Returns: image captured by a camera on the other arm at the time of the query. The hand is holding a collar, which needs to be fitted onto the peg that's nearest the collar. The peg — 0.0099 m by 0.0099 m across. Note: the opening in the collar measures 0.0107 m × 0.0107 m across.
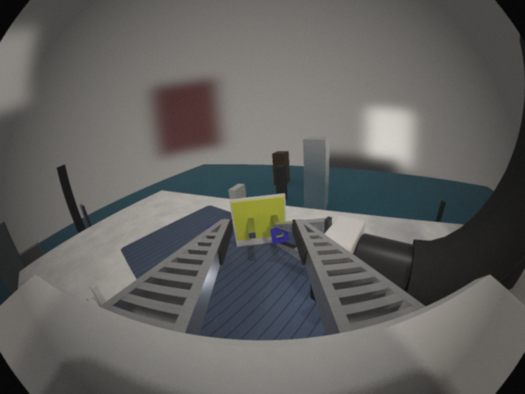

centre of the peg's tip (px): (279, 232)
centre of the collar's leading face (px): (279, 234)
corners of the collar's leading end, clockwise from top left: (269, 228), (286, 224), (288, 238), (272, 242)
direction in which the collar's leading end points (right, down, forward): [-0.15, -0.37, 0.92]
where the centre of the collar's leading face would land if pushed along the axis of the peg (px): (279, 232)

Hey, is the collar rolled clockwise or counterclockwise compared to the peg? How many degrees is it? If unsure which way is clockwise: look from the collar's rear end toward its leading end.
counterclockwise, 4°

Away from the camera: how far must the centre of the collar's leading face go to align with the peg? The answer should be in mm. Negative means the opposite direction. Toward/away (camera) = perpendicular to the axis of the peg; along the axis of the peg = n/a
-1
